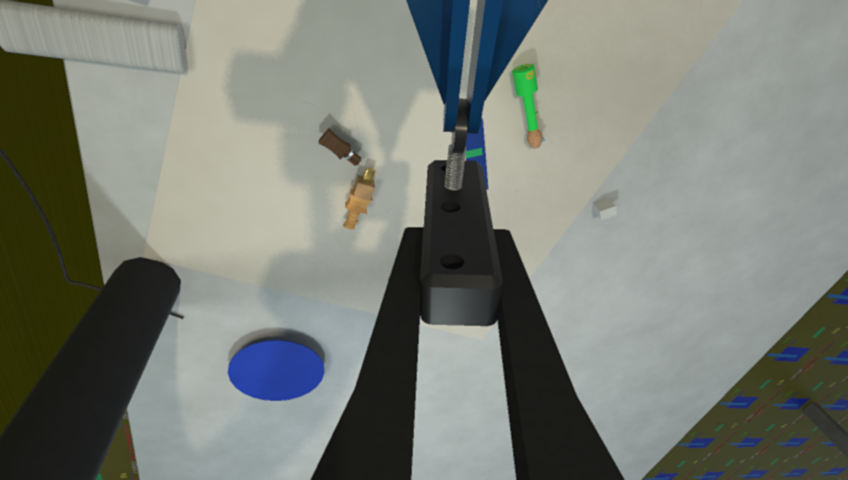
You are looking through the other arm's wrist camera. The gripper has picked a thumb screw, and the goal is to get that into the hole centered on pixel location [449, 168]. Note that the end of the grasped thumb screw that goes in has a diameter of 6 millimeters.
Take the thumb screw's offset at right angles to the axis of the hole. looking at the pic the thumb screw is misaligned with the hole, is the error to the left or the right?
to the right
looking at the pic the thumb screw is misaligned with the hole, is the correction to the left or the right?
to the left
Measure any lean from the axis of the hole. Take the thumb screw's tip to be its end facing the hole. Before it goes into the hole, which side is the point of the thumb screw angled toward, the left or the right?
It's angled toward the left.
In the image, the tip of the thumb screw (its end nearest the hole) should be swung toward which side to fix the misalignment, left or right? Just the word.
right
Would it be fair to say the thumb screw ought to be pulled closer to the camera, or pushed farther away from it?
pushed
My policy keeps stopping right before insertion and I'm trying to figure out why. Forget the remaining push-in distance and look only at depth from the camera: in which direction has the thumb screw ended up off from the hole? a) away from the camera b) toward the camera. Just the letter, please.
b
